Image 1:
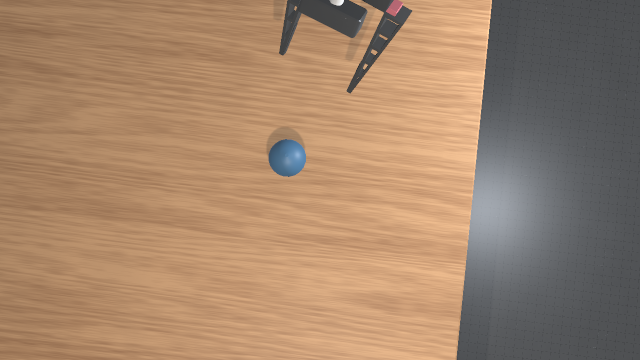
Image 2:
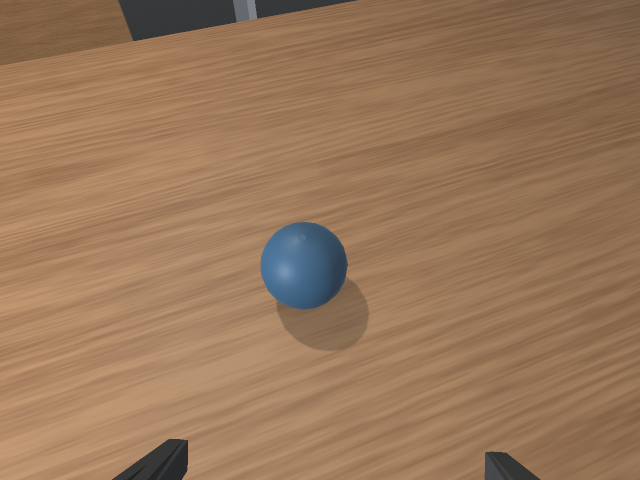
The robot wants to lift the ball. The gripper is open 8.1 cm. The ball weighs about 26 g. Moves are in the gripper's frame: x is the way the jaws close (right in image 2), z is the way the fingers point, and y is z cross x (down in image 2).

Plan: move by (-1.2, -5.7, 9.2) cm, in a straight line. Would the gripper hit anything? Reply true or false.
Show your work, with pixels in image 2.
Path of the gripper's tip: (334, 461) to (313, 243)
Height above the table: 6.4 cm to 3.0 cm
Nothing is in the way.
Answer: false

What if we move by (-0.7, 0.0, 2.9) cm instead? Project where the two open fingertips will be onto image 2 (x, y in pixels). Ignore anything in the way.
(199, 410) and (434, 418)

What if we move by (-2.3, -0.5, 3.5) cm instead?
(160, 387) and (383, 395)
